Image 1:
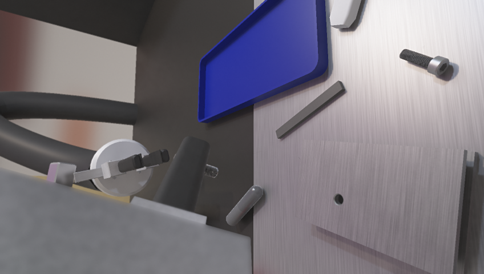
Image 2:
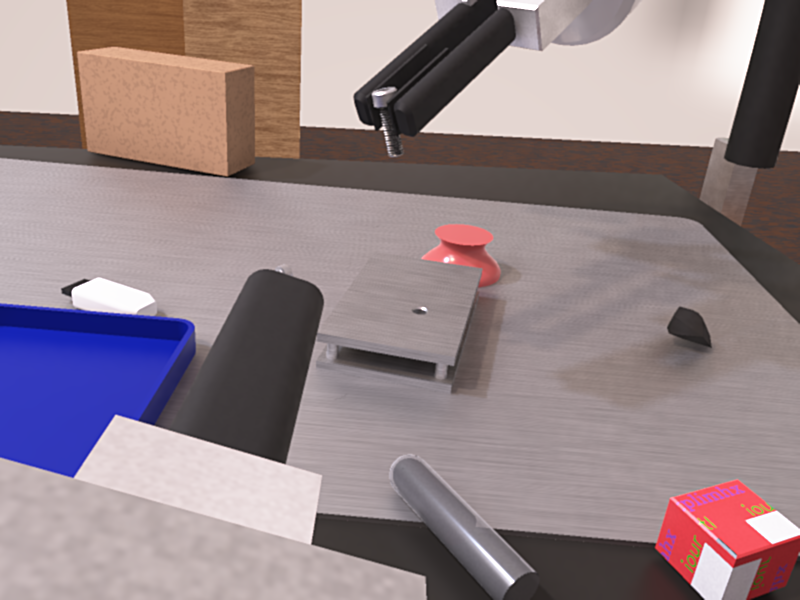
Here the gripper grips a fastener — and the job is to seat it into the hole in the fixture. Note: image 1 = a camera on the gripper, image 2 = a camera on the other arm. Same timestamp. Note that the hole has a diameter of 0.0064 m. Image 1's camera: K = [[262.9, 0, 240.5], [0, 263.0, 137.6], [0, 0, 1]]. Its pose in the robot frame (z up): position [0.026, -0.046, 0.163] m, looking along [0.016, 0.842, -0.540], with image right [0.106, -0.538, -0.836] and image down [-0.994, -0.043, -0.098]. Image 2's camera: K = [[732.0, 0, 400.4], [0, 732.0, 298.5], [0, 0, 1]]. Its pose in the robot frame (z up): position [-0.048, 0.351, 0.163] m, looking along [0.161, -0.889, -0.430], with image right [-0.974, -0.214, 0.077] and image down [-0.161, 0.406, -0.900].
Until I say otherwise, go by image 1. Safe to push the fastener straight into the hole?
Not yet. Tilt the fastener's rear end 15° toward the bottom of the picture, pivoting on its tip. Move the fastener 15.9 mm toward the bottom of the picture and 22.5 mm toward the viewer. Then guide it straight in.
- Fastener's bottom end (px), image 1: (215, 172)
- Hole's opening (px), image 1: (338, 199)
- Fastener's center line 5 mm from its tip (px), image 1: (207, 170)
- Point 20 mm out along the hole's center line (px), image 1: (316, 200)
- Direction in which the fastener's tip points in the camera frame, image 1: [0.81, 0.35, 0.47]
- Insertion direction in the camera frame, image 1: [0.84, 0.10, 0.54]
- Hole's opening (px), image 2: (419, 310)
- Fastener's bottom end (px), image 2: (396, 154)
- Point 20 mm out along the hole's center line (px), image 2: (423, 270)
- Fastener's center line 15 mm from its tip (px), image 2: (388, 115)
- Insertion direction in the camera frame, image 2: [-0.08, 0.90, 0.43]
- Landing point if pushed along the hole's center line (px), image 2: (382, 331)
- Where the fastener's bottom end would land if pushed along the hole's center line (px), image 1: (309, 175)
